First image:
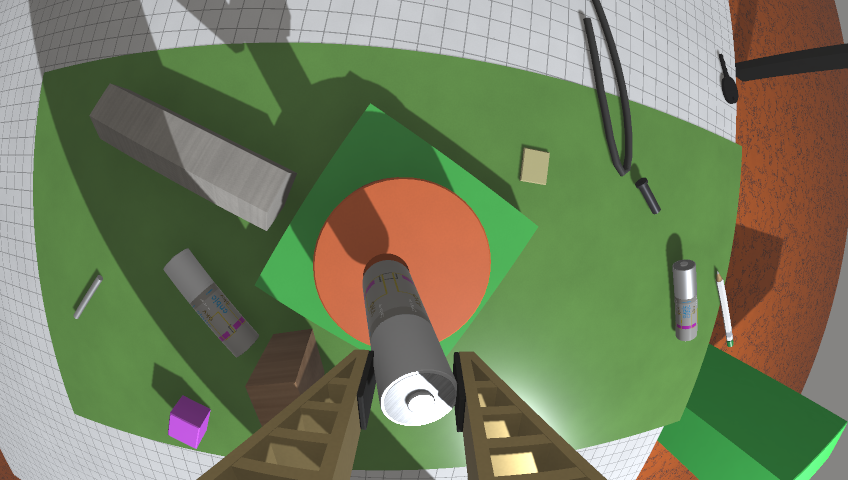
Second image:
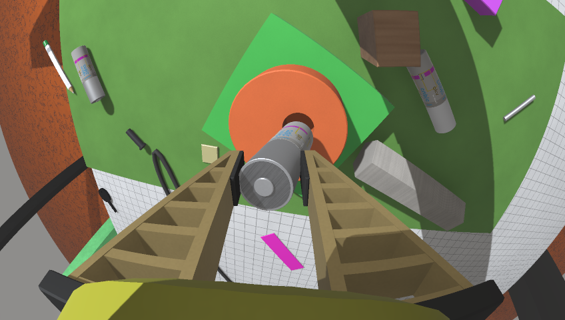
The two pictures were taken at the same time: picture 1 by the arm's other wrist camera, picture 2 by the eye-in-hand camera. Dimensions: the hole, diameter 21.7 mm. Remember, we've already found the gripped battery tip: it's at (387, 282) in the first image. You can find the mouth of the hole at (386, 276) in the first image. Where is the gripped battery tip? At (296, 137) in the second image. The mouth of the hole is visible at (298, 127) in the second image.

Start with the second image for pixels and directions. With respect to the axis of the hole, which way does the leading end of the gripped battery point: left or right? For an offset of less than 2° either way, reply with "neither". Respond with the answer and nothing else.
Right

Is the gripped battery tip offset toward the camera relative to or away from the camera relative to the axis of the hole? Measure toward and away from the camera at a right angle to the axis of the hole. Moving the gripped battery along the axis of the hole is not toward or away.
Away

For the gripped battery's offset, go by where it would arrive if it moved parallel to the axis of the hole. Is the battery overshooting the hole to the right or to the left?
right

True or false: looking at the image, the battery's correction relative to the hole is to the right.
False

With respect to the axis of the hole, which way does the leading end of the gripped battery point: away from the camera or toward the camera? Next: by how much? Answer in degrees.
Away, 9°

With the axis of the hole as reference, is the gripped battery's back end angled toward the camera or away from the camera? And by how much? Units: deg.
Toward, 9°
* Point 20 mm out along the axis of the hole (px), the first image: (389, 289)
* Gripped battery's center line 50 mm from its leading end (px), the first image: (407, 355)
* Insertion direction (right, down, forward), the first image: [-0.15, -0.17, 0.97]
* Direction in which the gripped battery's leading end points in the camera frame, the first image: [-0.21, -0.33, 0.92]
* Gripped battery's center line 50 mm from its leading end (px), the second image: (277, 166)
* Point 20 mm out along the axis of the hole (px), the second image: (294, 140)
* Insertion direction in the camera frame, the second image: [0.16, -0.49, 0.86]
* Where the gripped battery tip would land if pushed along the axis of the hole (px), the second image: (298, 129)
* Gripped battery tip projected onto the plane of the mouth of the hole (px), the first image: (385, 274)

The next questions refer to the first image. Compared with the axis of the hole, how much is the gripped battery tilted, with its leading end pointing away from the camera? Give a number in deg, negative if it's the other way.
-10
